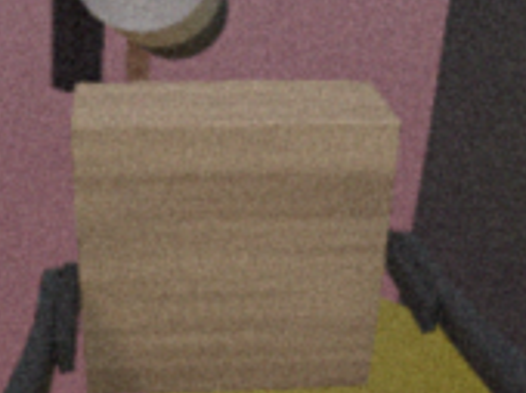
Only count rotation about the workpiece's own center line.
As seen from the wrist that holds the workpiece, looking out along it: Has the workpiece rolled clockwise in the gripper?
Yes
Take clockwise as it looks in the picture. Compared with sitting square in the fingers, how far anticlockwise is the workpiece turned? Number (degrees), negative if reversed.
-5
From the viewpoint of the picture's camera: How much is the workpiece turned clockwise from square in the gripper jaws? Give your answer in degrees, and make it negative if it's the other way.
+5
